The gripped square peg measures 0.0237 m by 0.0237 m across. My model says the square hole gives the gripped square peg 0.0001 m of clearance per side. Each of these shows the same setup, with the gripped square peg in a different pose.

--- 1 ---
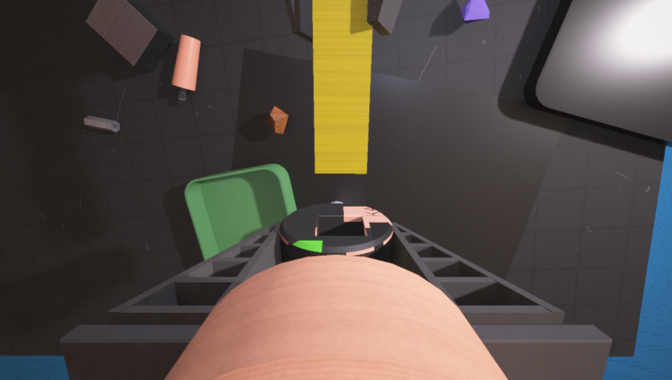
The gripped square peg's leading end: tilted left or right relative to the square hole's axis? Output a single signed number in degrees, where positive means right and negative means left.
0

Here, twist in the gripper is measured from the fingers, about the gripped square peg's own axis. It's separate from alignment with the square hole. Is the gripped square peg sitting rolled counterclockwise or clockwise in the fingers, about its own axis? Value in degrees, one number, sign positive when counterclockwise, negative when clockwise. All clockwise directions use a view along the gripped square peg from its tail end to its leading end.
27

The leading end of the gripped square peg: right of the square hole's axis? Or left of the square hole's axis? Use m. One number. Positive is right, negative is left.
0.0000

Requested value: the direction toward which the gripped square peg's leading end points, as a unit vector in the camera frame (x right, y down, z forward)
[-0.01, 0.96, 0.29]

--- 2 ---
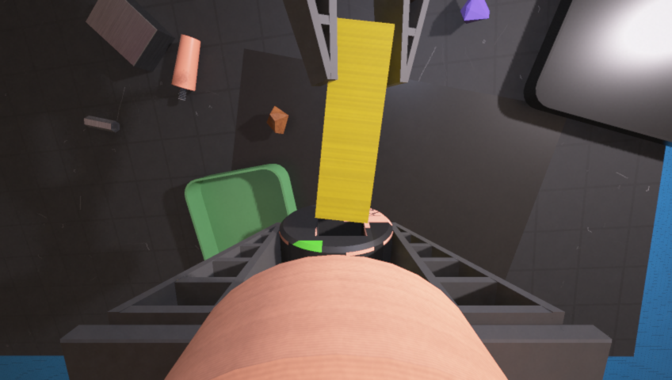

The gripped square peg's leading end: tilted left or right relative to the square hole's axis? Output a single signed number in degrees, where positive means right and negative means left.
-6

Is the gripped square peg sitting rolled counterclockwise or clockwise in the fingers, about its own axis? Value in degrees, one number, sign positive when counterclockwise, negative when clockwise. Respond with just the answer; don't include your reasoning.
-28

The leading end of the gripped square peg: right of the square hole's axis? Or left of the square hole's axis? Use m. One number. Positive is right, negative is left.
0.0006

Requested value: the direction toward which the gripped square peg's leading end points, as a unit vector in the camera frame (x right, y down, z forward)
[-0.11, 0.97, 0.20]

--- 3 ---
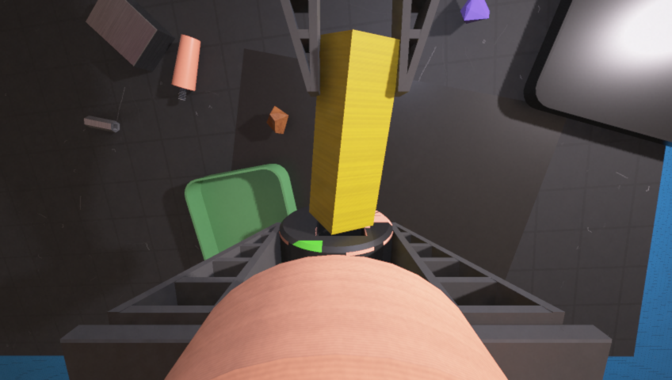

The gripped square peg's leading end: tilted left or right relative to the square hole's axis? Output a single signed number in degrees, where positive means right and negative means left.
-5

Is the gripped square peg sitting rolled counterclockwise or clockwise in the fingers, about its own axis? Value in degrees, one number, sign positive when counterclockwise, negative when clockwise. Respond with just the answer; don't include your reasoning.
31

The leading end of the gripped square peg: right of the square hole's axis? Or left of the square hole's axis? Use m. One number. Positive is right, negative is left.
0.0000

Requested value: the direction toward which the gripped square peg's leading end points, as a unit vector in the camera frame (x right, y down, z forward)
[-0.09, 0.92, 0.37]

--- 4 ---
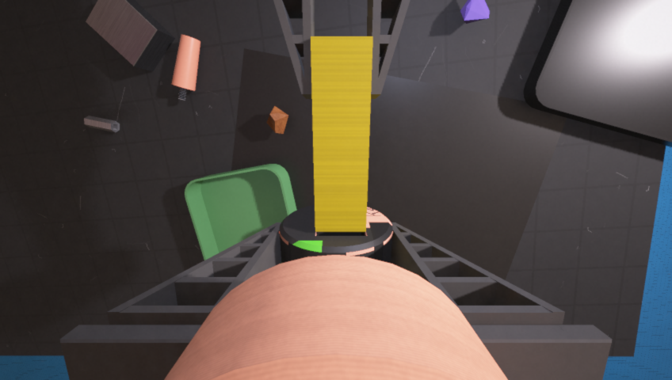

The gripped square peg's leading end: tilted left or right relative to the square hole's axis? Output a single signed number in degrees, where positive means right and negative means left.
0

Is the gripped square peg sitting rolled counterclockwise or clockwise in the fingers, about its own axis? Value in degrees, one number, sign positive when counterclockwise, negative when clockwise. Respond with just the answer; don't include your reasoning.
0

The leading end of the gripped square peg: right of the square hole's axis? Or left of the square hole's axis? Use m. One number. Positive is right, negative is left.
0.0000

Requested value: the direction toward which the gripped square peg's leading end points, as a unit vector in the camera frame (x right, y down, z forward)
[0.00, 0.95, 0.30]

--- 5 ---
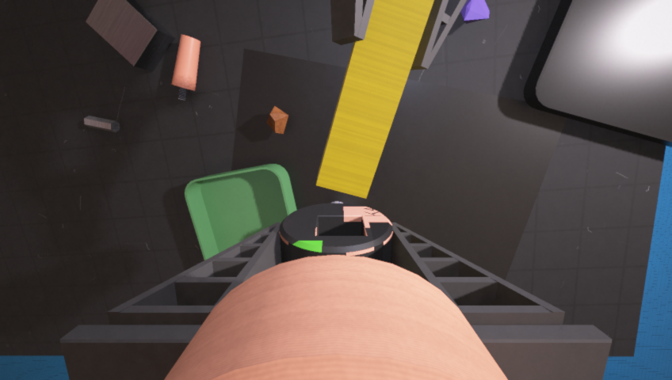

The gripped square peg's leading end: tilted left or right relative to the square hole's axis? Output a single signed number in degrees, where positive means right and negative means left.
-16

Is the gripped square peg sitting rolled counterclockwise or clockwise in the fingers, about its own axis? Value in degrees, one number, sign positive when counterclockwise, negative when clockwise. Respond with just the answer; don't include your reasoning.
-27

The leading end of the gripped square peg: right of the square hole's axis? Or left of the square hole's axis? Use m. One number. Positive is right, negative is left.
0.0000

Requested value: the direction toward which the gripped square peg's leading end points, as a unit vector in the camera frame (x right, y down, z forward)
[-0.27, 0.91, 0.31]
